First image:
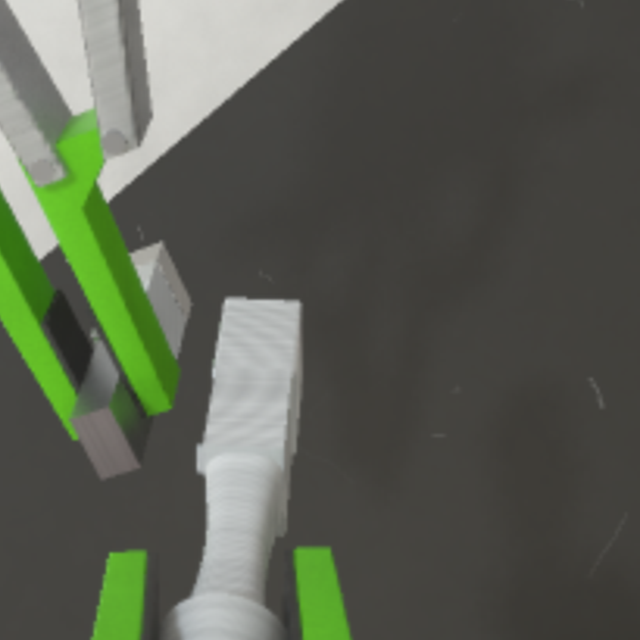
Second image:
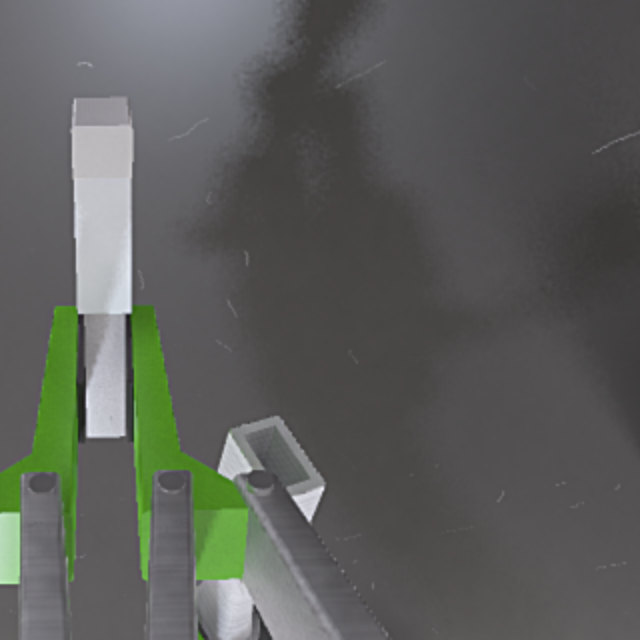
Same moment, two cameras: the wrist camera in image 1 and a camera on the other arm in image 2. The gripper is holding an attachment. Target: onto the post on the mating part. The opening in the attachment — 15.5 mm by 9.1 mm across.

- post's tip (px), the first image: (105, 443)
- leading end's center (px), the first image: (264, 341)
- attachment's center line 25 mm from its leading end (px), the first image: (252, 434)
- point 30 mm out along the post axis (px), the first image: (77, 532)
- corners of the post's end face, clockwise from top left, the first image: (68, 419), (108, 406), (140, 467), (101, 479)
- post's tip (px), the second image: (105, 414)
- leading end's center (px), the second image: (276, 456)
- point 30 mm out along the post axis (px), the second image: (106, 507)
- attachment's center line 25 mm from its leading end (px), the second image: (254, 518)
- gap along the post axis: 3.1 mm
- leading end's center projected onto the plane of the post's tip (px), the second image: (277, 446)
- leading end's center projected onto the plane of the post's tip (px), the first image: (265, 334)
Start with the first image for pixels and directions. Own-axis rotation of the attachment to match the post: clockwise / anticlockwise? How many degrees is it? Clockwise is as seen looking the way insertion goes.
22° anticlockwise
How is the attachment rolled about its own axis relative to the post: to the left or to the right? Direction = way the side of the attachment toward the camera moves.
right
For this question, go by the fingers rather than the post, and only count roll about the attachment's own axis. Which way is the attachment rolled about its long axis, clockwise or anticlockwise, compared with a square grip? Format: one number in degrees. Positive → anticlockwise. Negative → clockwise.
2
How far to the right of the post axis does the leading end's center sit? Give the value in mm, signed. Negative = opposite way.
26.0
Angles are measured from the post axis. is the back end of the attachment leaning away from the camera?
yes
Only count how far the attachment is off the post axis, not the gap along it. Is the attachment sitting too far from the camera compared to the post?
No
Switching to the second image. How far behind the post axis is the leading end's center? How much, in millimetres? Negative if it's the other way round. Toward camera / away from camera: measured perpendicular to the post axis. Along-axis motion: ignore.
-6.6
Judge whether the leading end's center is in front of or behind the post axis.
in front
